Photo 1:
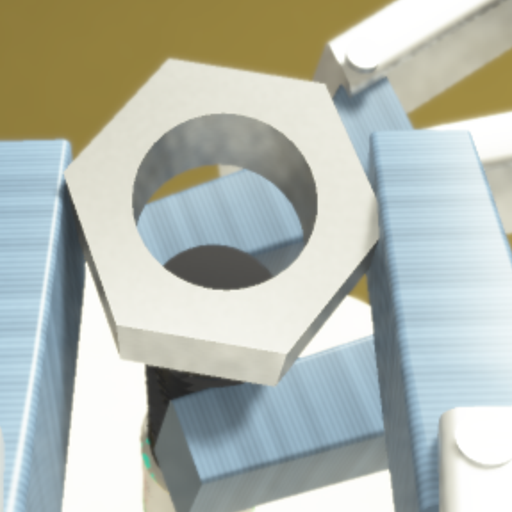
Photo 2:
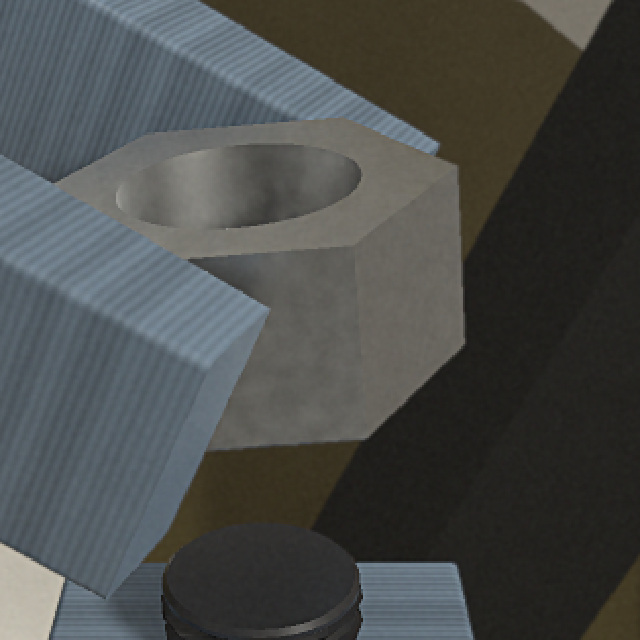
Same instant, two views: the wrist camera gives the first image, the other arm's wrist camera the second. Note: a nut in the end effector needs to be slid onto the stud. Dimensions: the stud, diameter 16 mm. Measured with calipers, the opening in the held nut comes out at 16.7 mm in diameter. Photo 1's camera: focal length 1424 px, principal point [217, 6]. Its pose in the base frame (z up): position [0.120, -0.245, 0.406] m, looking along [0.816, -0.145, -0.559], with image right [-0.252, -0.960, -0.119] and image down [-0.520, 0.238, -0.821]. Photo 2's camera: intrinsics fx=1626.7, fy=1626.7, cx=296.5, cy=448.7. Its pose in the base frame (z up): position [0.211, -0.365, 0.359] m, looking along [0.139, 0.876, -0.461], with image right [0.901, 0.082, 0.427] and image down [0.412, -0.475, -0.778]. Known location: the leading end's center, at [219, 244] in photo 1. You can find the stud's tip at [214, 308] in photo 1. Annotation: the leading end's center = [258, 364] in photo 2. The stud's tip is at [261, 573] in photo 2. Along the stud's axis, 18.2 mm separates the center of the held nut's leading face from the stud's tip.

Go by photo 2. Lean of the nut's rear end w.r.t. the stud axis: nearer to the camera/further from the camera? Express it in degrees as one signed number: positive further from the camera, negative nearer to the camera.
1.6
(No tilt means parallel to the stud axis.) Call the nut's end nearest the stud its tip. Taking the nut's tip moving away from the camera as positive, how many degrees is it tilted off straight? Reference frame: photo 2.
-1.6°
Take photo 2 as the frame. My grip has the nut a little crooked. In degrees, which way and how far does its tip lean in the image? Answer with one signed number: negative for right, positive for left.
-4.9°
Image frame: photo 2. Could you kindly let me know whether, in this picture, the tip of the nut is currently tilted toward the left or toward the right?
The tip is tilted toward the right.
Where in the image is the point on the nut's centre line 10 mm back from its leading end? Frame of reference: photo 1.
[223, 212]
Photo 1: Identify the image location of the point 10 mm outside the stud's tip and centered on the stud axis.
[216, 275]
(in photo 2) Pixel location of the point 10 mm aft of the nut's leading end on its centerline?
[243, 233]
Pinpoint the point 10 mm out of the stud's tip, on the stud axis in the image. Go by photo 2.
[259, 462]
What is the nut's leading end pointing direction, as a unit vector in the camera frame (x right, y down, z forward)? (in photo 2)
[0.09, 0.87, 0.48]
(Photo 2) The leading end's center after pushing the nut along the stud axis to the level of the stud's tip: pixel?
[260, 573]
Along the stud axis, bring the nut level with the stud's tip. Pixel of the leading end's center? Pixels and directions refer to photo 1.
[214, 308]
